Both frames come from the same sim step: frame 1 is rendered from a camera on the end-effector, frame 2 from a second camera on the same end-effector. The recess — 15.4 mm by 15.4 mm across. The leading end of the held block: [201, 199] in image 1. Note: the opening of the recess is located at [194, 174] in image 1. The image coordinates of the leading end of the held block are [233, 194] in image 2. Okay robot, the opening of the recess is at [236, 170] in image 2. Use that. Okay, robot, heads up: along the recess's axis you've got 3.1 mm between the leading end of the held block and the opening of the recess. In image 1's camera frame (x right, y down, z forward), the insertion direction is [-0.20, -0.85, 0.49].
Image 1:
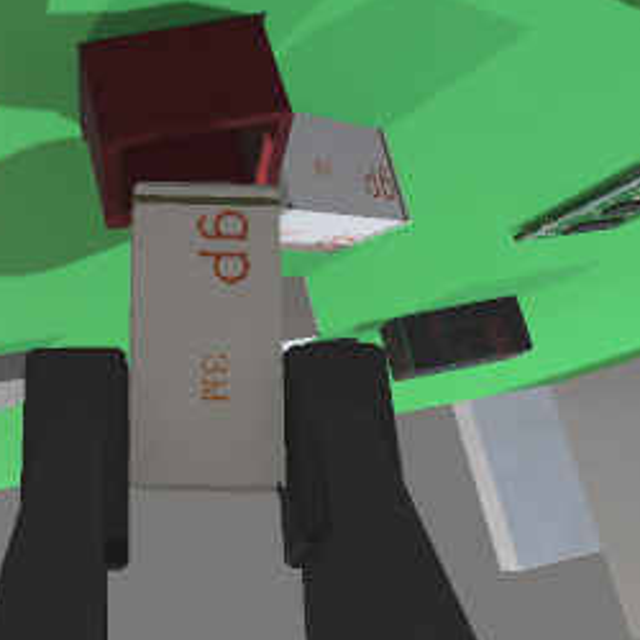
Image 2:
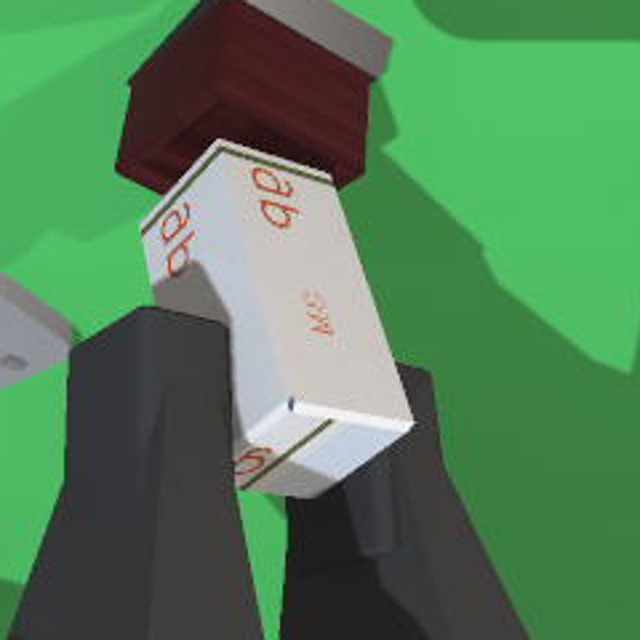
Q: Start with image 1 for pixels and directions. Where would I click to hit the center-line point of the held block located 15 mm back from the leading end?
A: [201, 339]

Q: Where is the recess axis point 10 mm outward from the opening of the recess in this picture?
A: [216, 256]

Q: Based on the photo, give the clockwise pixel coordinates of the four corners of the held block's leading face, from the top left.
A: [141, 181], [271, 184], [254, 214], [137, 211]

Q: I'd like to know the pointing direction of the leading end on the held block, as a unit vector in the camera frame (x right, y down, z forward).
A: [0.02, -0.96, 0.29]

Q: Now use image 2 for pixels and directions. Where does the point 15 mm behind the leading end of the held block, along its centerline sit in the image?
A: [264, 315]

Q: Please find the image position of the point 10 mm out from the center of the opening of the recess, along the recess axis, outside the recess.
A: [225, 250]

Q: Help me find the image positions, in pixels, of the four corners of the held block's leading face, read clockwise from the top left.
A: [218, 139], [320, 171], [246, 243], [146, 217]

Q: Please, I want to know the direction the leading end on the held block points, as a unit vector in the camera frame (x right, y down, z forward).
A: [-0.17, -0.74, 0.65]

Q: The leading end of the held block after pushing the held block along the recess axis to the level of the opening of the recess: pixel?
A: [236, 170]

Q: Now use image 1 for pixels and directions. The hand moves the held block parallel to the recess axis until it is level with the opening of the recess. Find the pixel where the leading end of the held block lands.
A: [194, 174]

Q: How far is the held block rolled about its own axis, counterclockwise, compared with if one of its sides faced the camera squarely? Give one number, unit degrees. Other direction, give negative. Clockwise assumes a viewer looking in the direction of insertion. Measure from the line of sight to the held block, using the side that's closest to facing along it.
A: -5

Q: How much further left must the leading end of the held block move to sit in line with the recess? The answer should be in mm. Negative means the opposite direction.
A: 0.0

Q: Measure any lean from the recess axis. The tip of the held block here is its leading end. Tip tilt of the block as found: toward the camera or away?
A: As found, the tip is tilted 12° toward the camera.

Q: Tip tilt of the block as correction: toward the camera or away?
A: As correction, the tip should be tilted 12° away from the camera.

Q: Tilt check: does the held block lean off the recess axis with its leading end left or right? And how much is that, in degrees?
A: 15° right

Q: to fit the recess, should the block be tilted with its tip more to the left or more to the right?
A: left

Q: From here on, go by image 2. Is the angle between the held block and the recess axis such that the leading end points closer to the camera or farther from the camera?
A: farther

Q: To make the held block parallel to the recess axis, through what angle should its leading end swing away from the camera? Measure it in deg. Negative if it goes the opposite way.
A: -5
